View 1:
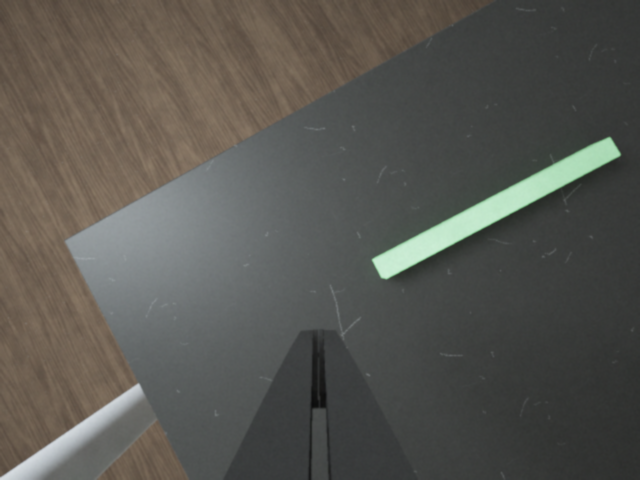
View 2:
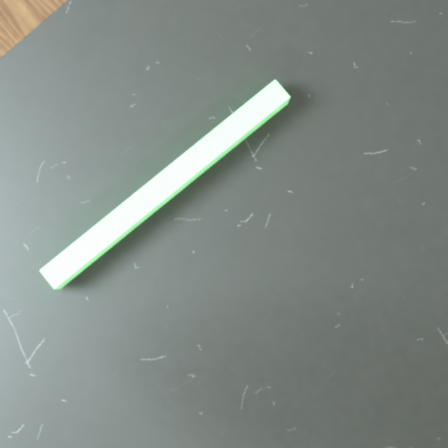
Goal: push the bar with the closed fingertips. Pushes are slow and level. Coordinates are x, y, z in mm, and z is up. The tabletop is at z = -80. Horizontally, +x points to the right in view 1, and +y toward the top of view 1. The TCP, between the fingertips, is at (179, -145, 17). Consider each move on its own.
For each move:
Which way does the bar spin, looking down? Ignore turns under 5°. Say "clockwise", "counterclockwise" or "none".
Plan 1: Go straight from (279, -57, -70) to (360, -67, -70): none
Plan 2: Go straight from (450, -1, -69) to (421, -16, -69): none
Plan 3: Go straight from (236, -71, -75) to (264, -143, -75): counterclockwise
